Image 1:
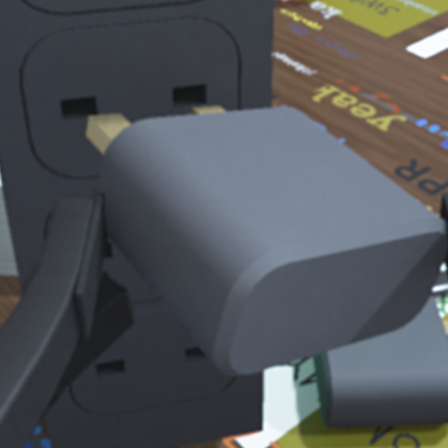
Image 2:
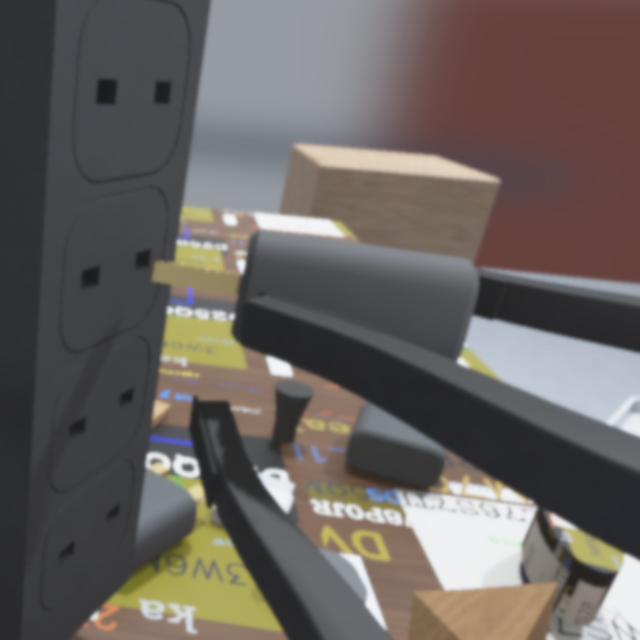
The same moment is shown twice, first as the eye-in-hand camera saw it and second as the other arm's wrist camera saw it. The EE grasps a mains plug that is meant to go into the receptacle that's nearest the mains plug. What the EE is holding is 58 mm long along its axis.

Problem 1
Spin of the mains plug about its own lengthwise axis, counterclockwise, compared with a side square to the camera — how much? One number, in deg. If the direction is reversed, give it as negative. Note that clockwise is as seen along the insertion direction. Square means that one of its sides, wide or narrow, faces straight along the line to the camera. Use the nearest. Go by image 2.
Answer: 2

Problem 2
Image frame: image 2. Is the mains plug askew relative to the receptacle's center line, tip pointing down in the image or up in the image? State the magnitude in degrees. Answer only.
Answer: 5 degrees down

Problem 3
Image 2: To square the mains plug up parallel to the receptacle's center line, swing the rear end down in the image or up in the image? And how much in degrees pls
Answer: 5 degrees down

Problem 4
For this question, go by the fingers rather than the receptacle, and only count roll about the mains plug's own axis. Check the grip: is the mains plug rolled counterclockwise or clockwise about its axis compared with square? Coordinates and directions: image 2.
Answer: Clockwise

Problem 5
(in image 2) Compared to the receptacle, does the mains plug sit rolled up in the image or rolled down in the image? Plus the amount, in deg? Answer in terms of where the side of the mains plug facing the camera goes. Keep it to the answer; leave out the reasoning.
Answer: 14 degrees up

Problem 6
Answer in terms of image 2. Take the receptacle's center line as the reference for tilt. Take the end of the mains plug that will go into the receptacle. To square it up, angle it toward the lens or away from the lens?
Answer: Away from the lens

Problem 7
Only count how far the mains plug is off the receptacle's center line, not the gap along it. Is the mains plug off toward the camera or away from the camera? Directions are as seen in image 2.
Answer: away from the camera
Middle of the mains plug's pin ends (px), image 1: [154, 118]
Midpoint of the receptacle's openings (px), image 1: [135, 101]
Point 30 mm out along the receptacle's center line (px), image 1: [157, 189]
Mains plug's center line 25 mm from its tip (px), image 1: [224, 185]
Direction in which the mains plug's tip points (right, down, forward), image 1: [-0.55, -0.49, 0.67]
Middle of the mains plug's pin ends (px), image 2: [159, 270]
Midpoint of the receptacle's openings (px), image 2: [118, 268]
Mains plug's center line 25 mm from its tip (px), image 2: [274, 289]
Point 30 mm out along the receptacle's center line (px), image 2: [241, 301]
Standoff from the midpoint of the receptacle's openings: 9.2 mm
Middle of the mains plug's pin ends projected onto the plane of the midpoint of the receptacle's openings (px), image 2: [124, 261]
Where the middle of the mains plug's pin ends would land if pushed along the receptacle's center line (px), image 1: [147, 94]
